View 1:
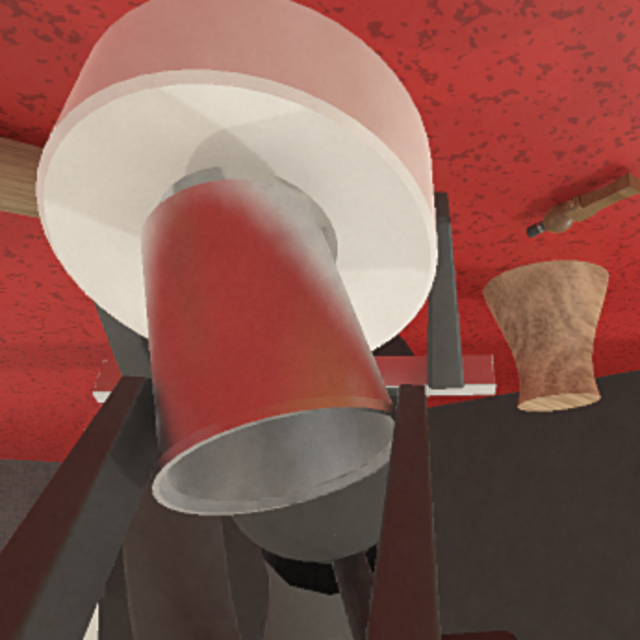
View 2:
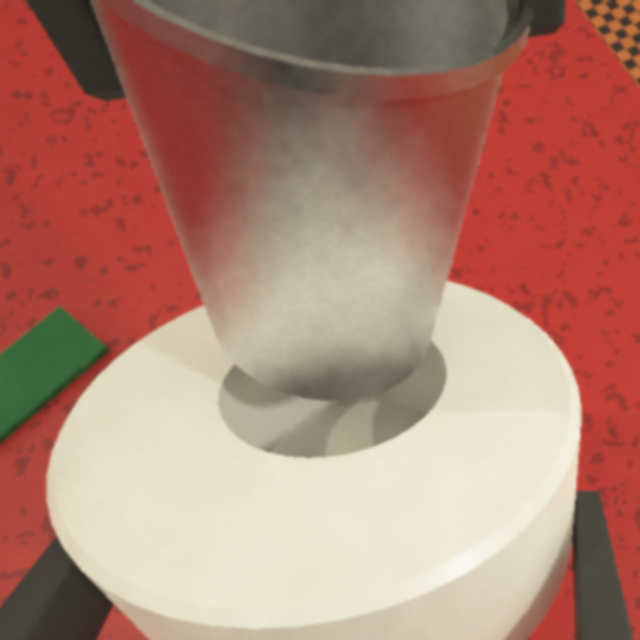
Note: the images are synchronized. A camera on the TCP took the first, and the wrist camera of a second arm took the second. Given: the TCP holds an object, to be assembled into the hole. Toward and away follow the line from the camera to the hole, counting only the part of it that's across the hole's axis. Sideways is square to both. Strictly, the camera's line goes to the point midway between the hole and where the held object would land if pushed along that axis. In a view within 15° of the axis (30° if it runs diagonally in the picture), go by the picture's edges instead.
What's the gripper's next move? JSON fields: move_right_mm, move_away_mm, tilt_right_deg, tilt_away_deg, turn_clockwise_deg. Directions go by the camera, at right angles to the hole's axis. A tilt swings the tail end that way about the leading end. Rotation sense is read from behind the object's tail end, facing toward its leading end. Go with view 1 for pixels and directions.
{"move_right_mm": 3.0, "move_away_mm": 6.1, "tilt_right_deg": -18, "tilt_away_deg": -6, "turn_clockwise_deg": 0}
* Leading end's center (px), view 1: (234, 242)
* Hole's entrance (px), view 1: (250, 242)
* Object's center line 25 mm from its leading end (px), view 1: (260, 343)
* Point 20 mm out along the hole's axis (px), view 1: (239, 307)
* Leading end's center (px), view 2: (326, 316)
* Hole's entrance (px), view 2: (334, 379)
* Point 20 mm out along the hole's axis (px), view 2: (301, 268)
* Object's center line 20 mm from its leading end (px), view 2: (322, 211)
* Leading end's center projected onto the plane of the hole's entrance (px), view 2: (338, 355)
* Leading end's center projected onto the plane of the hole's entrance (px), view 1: (239, 217)
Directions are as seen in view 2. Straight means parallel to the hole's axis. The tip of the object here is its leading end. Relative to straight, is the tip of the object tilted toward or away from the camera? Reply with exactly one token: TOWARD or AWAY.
AWAY
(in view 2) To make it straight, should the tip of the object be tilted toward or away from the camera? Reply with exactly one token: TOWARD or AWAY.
TOWARD
